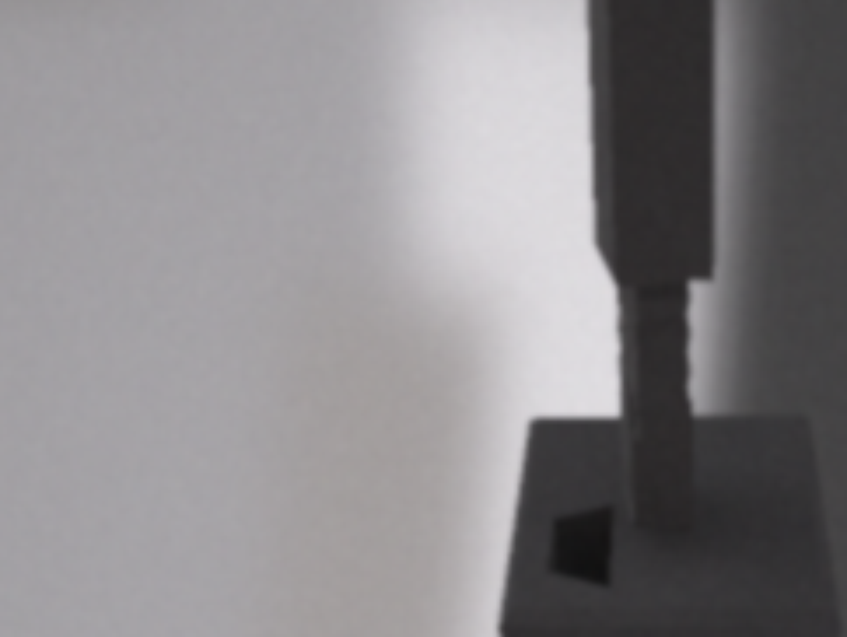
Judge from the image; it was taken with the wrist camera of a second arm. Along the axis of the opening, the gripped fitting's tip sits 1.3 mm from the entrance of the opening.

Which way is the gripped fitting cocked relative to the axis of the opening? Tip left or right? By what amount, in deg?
0°
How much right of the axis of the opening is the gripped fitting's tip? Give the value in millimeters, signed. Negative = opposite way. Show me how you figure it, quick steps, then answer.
Tip at (654, 509), opening at (581, 544)
Gap along the axis ≈ 1.3 mm
Pushed straight in, it lands at (654, 520)
Its miss has a component of 74.7 px right
Scale that way ≈ 11.26 px/mm
Offset = 74.7 / 11.26 = 6.6 mm
Final answer: 6.6
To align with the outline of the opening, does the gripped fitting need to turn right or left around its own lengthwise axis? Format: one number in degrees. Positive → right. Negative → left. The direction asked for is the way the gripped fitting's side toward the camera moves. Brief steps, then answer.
Across its tip, its midline runs from (628, 511) to (680, 506)
Matched to the opening, that would run from (628, 509) to (680, 508)
So it's rolled about 10° right
Final answer: -10
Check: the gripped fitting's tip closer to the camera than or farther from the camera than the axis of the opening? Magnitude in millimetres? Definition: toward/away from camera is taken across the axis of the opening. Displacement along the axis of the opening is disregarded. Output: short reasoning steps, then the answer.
Tip at (654, 509), opening at (581, 544)
Gap along the axis ≈ 1.3 mm
Pushed straight in, it lands at (654, 520)
Its miss has a component of 21.7 px farther from the camera
Scale that way ≈ 6.92 px/mm
Offset = 21.7 / 6.92 = 3.1 mm
Final answer: 3.1 mm farther
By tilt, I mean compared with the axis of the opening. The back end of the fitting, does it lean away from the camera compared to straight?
Yes
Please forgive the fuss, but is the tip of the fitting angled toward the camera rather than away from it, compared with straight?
Yes
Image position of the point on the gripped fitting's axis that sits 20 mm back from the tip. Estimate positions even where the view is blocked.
(651, 286)
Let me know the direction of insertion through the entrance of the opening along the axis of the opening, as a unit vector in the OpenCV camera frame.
[0.03, 0.76, 0.65]
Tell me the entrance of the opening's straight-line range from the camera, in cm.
11.1 cm
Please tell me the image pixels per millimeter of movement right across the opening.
11.4
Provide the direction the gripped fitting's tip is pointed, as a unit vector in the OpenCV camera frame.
[0.03, 0.87, 0.48]
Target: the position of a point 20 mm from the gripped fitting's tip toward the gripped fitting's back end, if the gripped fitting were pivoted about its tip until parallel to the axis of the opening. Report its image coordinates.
(652, 305)
